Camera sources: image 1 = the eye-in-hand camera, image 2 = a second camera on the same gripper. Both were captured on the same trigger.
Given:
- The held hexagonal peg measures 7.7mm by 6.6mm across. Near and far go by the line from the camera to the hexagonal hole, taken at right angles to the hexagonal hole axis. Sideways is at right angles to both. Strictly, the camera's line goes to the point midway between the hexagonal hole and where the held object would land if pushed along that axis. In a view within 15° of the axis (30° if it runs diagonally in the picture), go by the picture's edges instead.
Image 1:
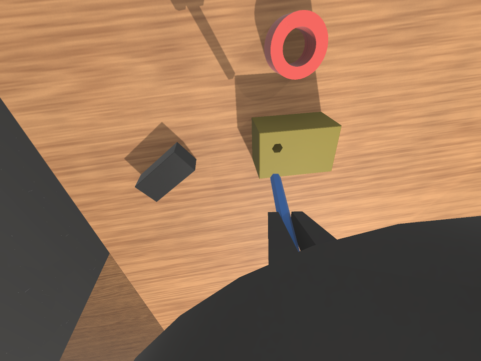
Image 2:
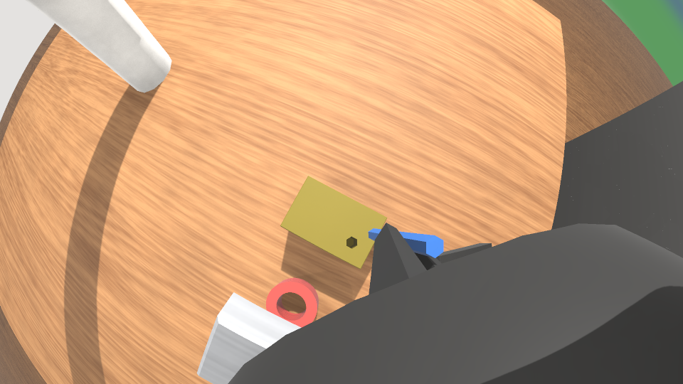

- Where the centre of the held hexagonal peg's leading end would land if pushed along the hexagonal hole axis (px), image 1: (267, 160)
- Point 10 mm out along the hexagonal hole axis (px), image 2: (352, 242)

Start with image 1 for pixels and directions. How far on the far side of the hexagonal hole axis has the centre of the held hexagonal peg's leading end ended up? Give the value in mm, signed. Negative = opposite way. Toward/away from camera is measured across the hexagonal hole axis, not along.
5.6

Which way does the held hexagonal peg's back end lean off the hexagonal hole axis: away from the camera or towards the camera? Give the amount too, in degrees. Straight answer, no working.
Towards, 4 degrees

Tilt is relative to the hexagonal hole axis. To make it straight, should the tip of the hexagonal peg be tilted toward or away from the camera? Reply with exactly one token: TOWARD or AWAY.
TOWARD
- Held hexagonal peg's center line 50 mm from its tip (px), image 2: (402, 240)
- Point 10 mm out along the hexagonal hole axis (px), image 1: (280, 153)
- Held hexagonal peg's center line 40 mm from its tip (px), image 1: (283, 215)
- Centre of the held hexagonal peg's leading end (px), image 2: (373, 234)
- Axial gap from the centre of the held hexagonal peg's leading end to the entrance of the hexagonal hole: 26.6 mm
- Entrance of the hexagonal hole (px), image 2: (351, 242)
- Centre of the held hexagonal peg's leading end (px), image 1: (275, 177)
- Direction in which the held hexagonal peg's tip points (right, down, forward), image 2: [-0.14, 0.10, 0.98]
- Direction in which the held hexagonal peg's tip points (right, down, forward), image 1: [0.02, -0.55, 0.83]
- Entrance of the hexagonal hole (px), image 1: (277, 148)
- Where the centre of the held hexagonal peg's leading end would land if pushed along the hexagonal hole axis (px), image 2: (368, 235)

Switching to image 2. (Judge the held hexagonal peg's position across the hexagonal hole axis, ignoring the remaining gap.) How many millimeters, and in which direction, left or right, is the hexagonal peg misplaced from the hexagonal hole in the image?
11.8 mm, right
